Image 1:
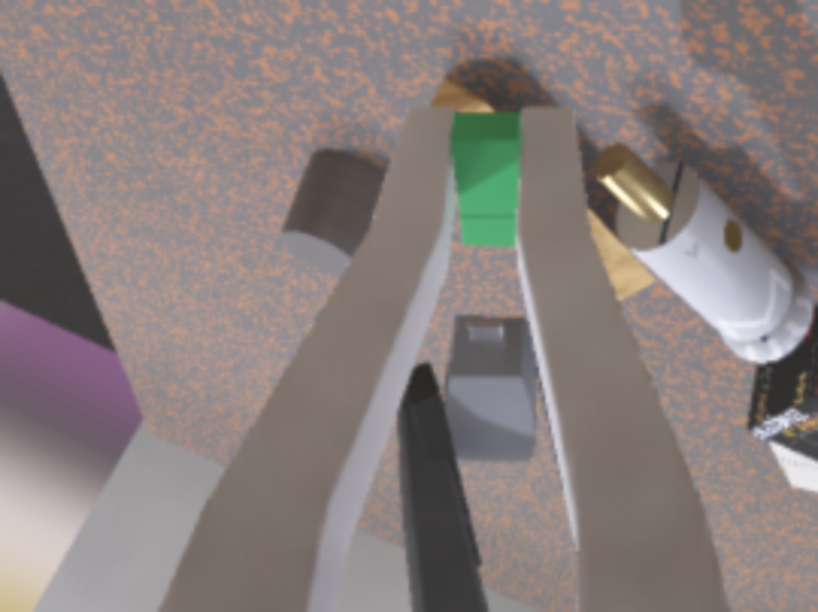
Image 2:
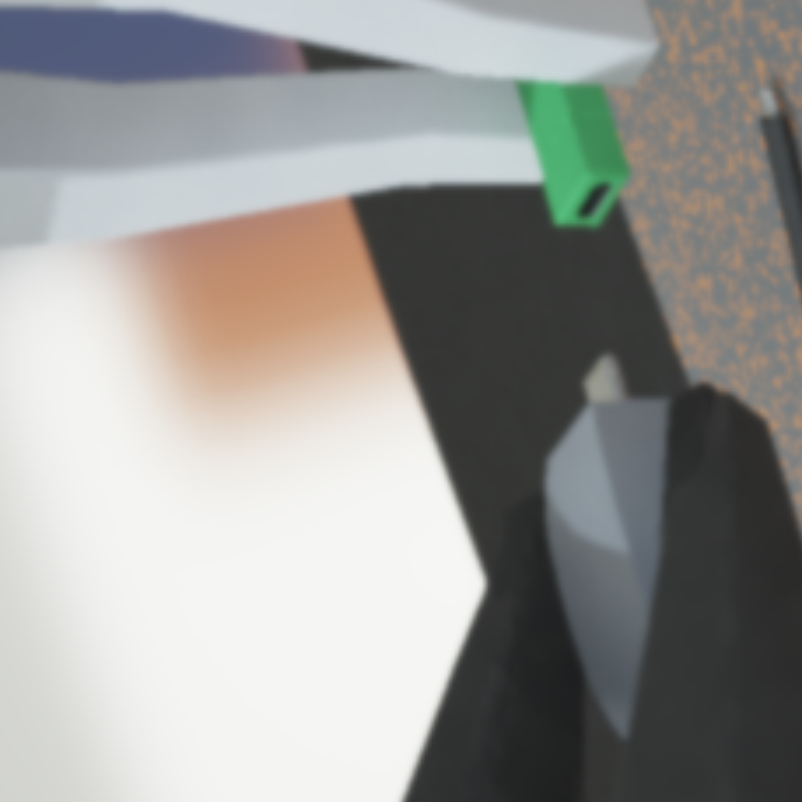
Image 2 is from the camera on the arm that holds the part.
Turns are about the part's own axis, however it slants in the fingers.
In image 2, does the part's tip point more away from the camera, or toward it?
Away
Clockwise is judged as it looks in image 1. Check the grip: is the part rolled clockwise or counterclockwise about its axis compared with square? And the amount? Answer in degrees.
23° clockwise
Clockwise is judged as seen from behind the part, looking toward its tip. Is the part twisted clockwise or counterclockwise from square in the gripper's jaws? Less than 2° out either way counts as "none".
Counterclockwise
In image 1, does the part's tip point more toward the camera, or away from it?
Toward
